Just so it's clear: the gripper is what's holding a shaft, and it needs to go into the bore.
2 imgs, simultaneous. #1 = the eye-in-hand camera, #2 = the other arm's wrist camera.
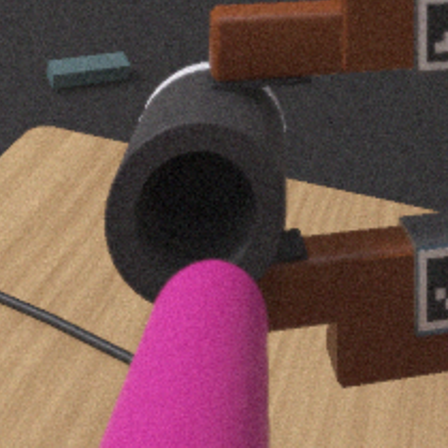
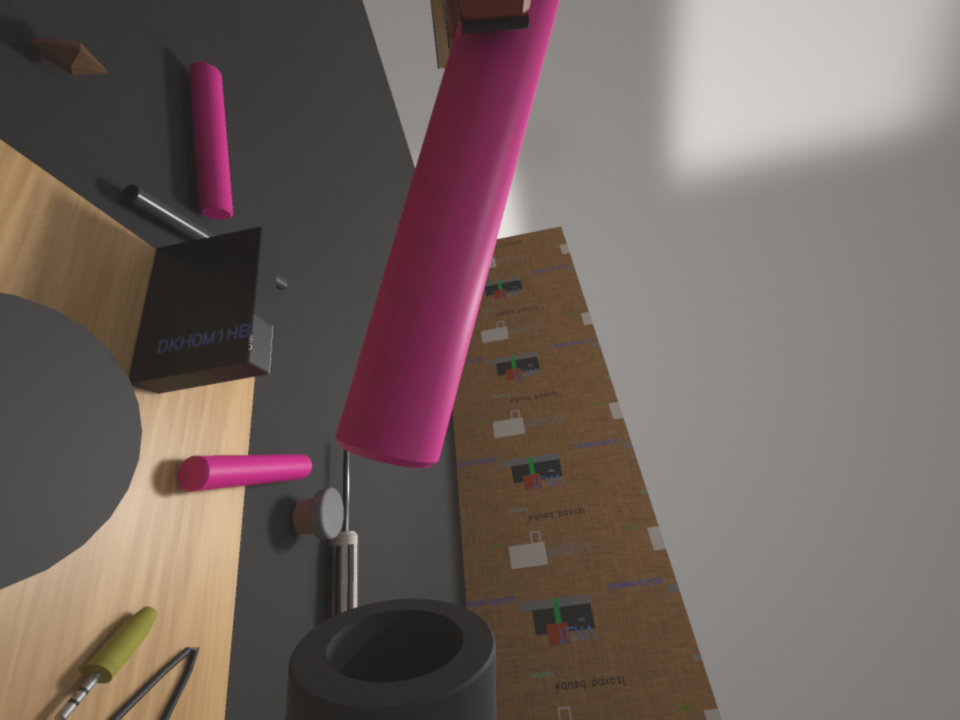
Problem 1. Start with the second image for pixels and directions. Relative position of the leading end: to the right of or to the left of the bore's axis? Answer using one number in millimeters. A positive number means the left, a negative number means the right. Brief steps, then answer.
Leading end at x=385, y=455, bore at x=397, y=640
Gap along the axis ≈ 30.1 mm
Pushed straight in, it lands at x=379, y=656
Its miss has a component of 17.8 px to the left
Scale that way ≈ 6.49 px/mm
Offset = 17.8 / 6.49 = 2.7 mm
=> 2.7

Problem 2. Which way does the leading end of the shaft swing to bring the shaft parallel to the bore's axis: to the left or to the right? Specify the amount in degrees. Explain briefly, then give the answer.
Leading end at x=385, y=455
50 mm back along its center line: x=463, y=179
If it were straight, that would be at x=395, y=174
The difference has a component of 67.1 px to the right
At about 5.59 px/mm, that's 67.1 / 5.59 = 12.0 mm
Its rear end leans asin(12.0 / 50) = 14° that way, so its leading end points to the left
=> Right, 14 degrees

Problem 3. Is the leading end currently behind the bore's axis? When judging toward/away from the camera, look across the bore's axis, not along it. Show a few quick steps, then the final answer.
The second image: leading end at x=385, y=455, bore at x=397, y=640
The first image: leading end at x=208, y=327, bore at x=196, y=215
Let g be the gap along the axis, d the offset away from the second image's camera, and s the offset to the right in the second image
s ≈ -2.7 mm
In the second image it looks 25.2 mm out along the axis: 0.9 g + 0.43 d + 0.01 s = 25.2
In the first image it looks 5.0 mm across the axis (right is positive): -0.93 d - 0.38 s = 5.0
Solving: g = 30.1 mm, d = -4.3 mm
=> No

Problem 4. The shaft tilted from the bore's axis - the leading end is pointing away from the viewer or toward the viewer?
Away
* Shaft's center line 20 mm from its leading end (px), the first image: x=199, y=379
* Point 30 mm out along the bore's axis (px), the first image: x=175, y=315
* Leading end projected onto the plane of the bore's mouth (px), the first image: x=222, y=225
